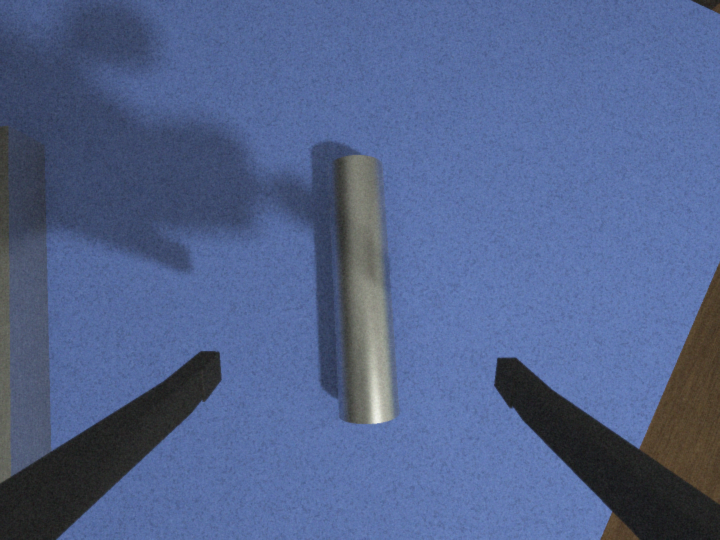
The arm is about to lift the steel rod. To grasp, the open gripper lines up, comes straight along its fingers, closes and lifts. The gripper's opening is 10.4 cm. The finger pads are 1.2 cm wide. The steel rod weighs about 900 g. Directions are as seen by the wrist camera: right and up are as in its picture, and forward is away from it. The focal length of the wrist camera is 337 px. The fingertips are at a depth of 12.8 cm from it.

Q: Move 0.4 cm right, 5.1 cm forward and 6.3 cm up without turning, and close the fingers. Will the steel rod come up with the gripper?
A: No

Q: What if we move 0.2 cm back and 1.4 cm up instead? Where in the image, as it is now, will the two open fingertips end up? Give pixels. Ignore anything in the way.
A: (218, 328) and (498, 334)

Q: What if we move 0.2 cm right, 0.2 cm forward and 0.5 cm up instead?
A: (227, 350) and (498, 356)

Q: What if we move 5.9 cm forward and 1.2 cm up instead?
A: (264, 314) and (452, 318)
